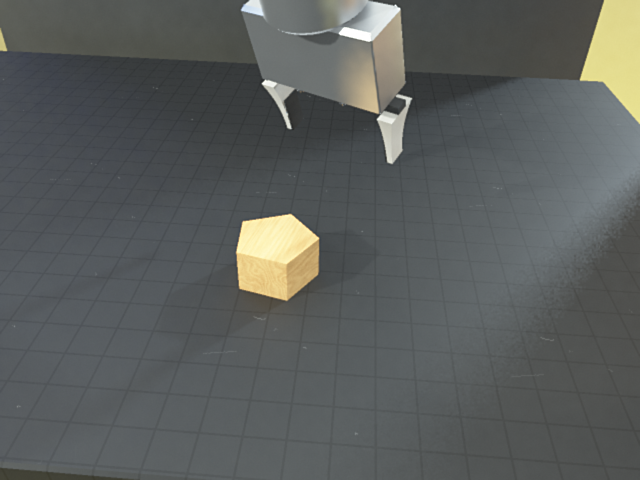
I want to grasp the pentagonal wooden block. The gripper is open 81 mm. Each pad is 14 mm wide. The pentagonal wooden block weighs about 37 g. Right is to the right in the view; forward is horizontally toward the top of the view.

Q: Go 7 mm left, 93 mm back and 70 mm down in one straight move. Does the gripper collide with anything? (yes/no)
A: yes
